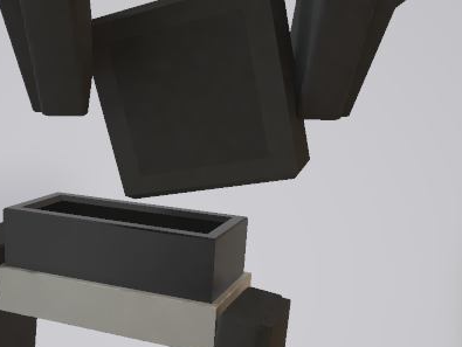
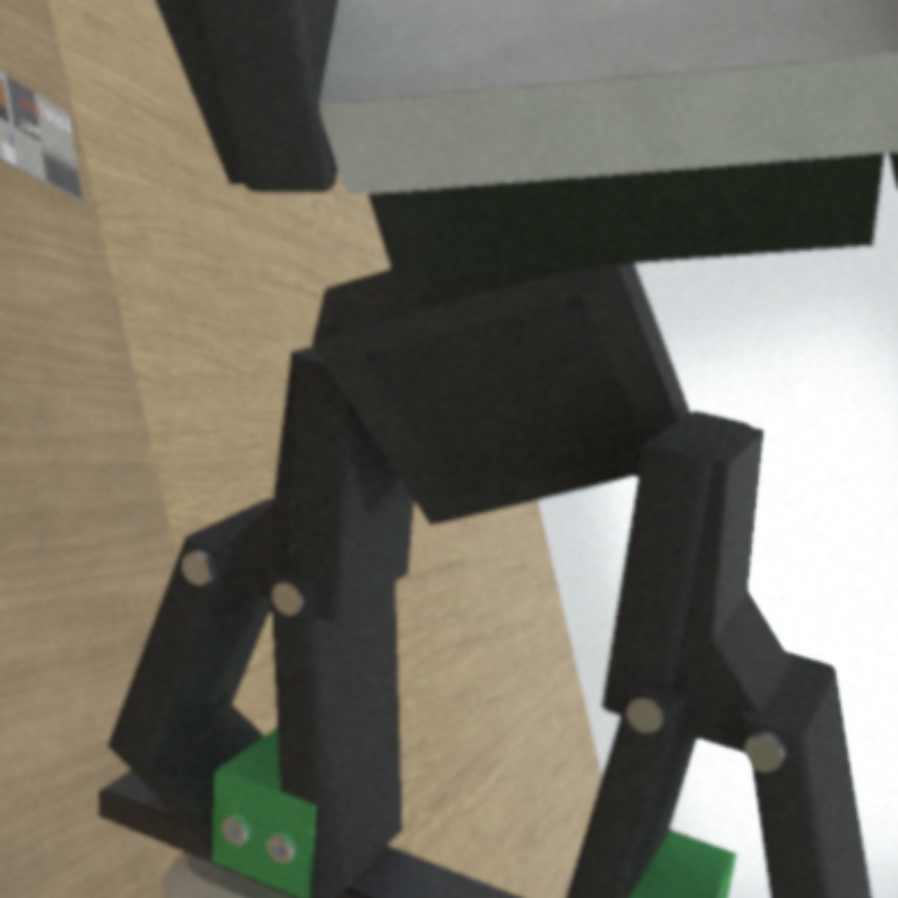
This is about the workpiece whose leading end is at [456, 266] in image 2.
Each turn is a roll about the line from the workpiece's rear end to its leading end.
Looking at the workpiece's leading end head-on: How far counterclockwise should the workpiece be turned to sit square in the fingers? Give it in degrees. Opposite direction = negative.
-24

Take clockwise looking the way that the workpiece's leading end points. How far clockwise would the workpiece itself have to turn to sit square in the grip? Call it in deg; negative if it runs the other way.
-24
